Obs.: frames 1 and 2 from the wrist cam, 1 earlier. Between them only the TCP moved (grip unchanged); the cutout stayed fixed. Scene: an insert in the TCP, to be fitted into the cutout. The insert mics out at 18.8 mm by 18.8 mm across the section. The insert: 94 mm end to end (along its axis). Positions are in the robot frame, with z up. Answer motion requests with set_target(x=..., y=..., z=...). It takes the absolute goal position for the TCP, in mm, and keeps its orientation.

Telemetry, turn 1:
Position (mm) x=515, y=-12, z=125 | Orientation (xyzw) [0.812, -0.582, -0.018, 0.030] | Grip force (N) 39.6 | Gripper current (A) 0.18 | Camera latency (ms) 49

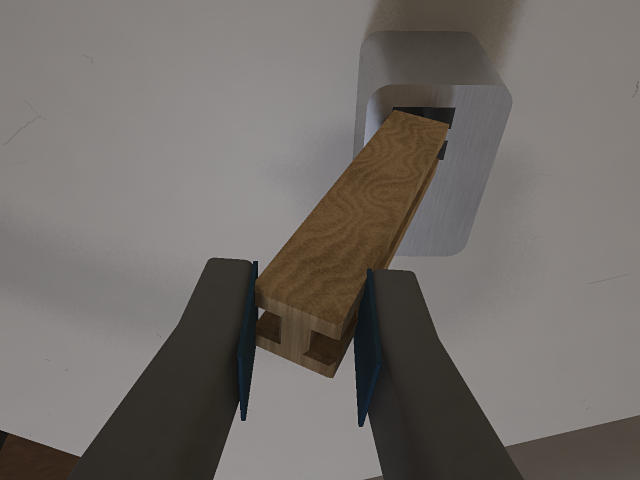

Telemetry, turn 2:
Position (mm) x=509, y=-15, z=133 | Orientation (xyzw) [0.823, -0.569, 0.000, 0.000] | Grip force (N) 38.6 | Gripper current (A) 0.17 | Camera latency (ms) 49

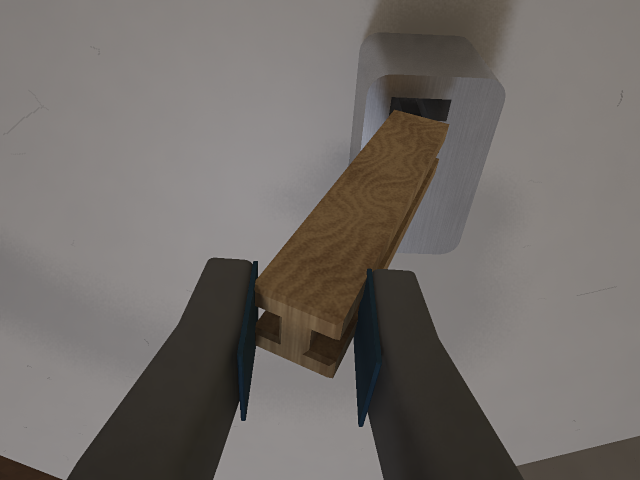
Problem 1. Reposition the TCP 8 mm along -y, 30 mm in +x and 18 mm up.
set_target(x=539, y=-23, z=151)
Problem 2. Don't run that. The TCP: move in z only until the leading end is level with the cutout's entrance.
set_target(x=509, y=-15, z=122)
